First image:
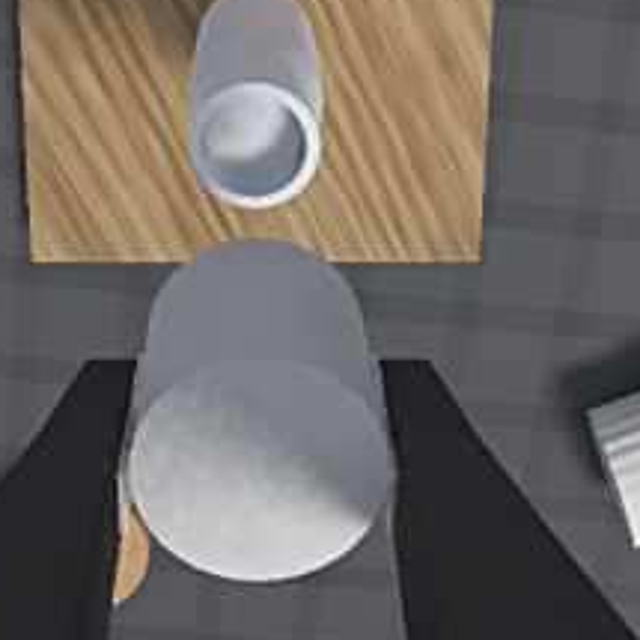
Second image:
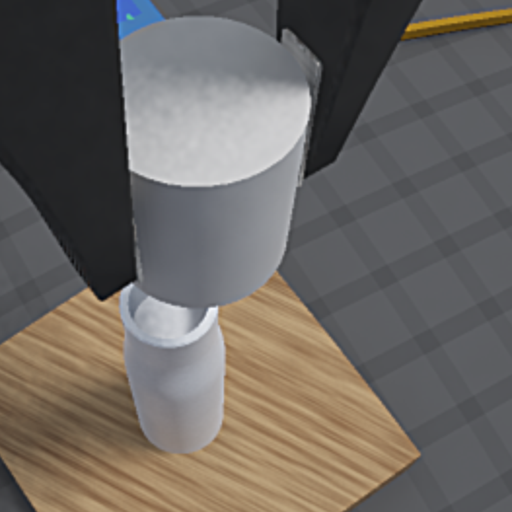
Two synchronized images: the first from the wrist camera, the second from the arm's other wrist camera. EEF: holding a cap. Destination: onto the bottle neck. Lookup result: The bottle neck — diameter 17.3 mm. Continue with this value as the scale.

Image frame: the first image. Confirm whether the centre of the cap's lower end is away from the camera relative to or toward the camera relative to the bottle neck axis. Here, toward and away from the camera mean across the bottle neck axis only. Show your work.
The first image: leading end at (256, 337), bottle neck at (254, 146)
The second image: leading end at (198, 230), bottle neck at (168, 301)
Let g be the gap along the axis, d the offset away from the first image's camera, and s the offset to the right in the first image
s ≈ 0.4 mm
In the first image it looks 20.5 mm out along the axis: 0.29 g + 0.96 d = 20.5
In the second image it looks 8.9 mm out along the axis: 0.43 g - 0.8 d + 0.43 s = 8.9
Solving: g = 38.4 mm, d = 9.7 mm
Final answer: away
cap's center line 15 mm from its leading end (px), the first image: (257, 401)
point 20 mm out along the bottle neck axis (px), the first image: (253, 196)
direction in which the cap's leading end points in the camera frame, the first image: [0.00, -0.34, 0.94]
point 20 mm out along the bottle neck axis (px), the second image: (162, 247)
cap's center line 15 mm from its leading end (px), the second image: (198, 168)
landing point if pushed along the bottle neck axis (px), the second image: (202, 341)
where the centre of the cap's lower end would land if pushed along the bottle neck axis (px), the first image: (256, 216)
